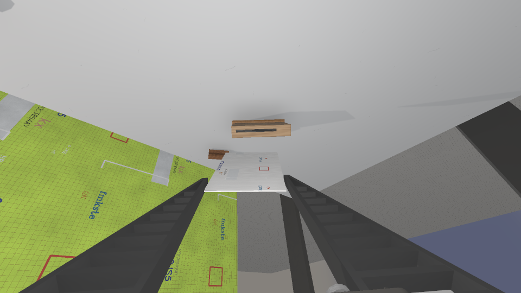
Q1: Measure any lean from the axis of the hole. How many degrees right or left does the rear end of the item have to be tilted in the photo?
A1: 4.8° right.
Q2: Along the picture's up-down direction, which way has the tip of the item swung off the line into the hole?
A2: Upward
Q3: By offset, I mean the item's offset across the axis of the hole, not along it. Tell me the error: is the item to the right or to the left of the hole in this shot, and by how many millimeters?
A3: To the left, 10 millimeters
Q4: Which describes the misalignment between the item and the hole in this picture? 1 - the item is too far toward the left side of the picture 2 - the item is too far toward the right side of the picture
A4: 1
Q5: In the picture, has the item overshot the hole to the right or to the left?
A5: It has overshot to the left.
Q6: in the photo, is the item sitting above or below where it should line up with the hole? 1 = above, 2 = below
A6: 2
